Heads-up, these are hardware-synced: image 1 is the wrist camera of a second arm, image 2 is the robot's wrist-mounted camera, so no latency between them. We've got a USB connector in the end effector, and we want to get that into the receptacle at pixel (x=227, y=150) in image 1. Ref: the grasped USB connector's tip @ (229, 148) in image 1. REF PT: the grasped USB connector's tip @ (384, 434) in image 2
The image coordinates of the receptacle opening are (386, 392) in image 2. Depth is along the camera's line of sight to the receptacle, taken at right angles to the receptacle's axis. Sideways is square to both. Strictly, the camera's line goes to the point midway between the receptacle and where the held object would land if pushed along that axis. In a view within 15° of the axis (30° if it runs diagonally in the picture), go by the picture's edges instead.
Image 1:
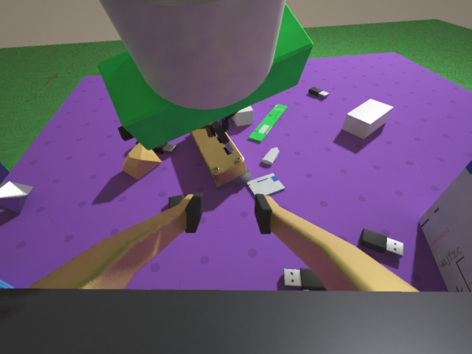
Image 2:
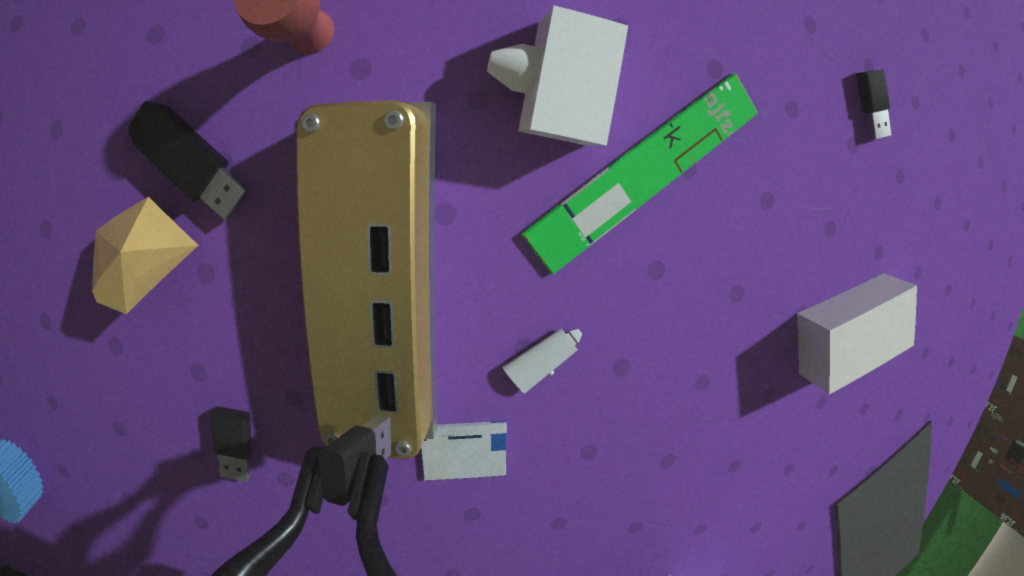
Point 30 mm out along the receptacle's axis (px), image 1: (220, 127)
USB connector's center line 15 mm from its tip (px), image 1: (223, 137)
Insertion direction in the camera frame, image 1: [0.22, 0.64, 0.74]
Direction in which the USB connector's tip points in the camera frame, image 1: [0.41, 0.65, 0.64]
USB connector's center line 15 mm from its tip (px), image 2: (360, 455)
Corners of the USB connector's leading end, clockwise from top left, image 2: (376, 414), (390, 417), (391, 454), (377, 451)
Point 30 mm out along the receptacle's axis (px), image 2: (353, 446)
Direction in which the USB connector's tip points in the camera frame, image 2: [0.20, -0.11, 0.97]
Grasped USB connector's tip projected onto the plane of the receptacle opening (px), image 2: (392, 419)
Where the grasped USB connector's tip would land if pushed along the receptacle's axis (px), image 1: (232, 155)
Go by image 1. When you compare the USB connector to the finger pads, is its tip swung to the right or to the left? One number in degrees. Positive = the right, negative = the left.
9.2
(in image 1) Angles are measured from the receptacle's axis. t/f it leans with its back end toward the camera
false
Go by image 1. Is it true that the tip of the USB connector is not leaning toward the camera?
No
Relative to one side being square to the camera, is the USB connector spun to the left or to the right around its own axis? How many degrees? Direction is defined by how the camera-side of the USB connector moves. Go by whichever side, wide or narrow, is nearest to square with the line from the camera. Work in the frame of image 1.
Unclear from this view: probably between 16.0 deg left and 15.0 deg right. I'd look again from closer, or from another side.
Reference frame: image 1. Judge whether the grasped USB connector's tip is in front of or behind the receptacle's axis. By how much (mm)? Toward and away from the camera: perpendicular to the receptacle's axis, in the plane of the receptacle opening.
9 mm in front
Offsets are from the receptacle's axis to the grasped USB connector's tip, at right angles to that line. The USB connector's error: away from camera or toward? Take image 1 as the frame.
Toward the camera.
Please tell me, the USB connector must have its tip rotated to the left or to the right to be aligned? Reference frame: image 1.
To the left.
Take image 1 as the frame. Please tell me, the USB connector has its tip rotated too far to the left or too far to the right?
Too far to the right.
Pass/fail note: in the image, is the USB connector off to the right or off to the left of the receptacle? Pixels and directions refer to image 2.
Off to the right
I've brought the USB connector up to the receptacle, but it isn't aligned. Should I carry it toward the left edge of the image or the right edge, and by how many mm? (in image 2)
The left edge, 6 mm
